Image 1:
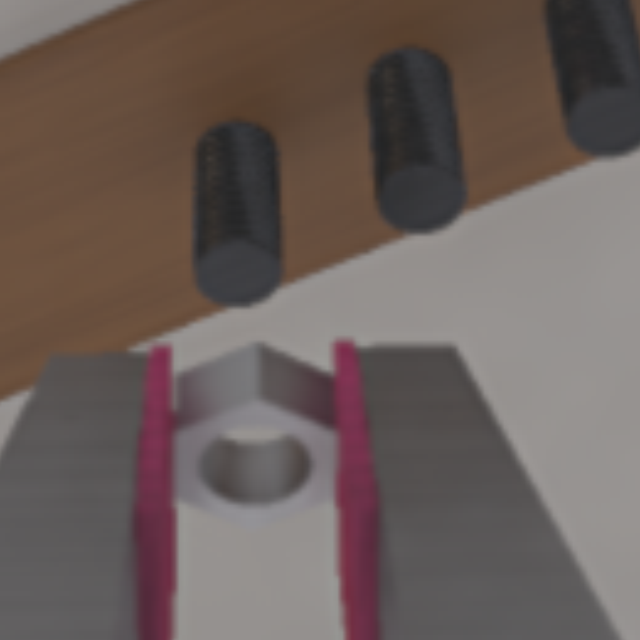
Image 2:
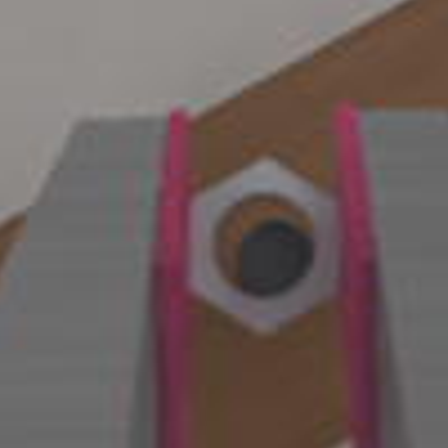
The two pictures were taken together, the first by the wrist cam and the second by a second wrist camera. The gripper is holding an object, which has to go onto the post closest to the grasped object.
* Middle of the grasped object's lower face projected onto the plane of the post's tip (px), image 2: [264, 256]
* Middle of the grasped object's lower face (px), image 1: [253, 403]
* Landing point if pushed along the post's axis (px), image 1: [251, 280]
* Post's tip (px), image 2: [275, 261]
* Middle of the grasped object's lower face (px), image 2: [264, 249]
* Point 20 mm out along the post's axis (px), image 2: [277, 247]
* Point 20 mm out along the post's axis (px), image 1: [241, 516]
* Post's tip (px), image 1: [238, 277]
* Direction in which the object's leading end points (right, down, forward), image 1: [-0.03, -0.53, 0.85]
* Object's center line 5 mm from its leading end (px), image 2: [263, 245]
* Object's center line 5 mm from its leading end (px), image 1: [255, 465]

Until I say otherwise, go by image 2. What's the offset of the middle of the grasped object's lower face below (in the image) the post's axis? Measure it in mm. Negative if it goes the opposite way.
0

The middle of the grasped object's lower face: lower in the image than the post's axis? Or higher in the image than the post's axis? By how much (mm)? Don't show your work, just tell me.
0 mm

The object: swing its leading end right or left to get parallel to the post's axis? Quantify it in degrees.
0 degrees
